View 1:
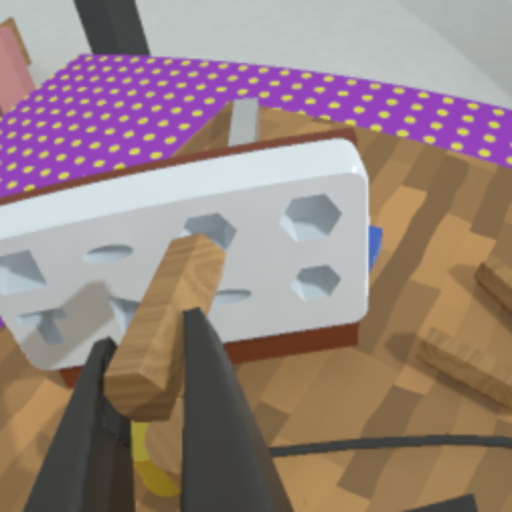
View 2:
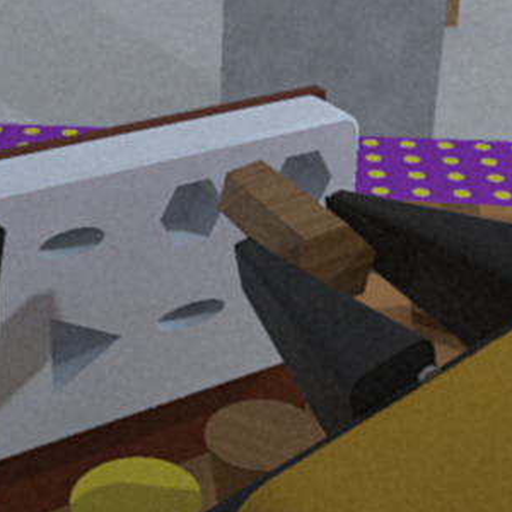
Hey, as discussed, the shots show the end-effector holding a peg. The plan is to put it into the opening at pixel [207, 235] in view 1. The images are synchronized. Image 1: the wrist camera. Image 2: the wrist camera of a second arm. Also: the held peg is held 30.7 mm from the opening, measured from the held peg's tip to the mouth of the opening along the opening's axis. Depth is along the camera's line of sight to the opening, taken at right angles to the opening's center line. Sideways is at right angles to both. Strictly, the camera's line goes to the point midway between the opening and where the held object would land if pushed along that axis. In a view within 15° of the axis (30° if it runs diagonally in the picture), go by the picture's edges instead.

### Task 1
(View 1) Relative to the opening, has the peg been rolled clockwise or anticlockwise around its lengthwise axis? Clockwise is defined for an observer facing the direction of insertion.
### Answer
Anticlockwise

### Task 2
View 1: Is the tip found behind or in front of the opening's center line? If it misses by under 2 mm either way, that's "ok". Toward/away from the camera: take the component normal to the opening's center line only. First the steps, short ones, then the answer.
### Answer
View 1: tip at (197, 258), opening at (207, 235)
View 2: tip at (252, 195), opening at (193, 212)
Let g be the gap along the axis, d the offset away from view 1's camera, and s the offset to the right in view 1
s ≈ -4.0 mm
In view 1 it looks 6.6 mm out along the axis: 0.66 g + 0.76 d + 0.01 s = 6.6
In view 2 it looks -12.1 mm across the axis (down is positive): 0.81 d - 0.59 s = -12.1
Solving: g = 30.6 mm, d = -17.9 mm
Final answer: In front

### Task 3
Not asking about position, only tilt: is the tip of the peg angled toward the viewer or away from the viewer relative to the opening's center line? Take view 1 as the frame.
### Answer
Away
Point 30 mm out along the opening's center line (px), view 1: (213, 297)
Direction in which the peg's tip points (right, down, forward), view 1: [0.29, -0.71, 0.64]
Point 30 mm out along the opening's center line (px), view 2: (253, 257)
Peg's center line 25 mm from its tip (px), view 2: (285, 224)
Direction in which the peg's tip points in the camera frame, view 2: [-0.31, -0.26, 0.91]
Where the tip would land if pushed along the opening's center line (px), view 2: (188, 152)
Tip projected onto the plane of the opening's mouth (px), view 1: (192, 195)
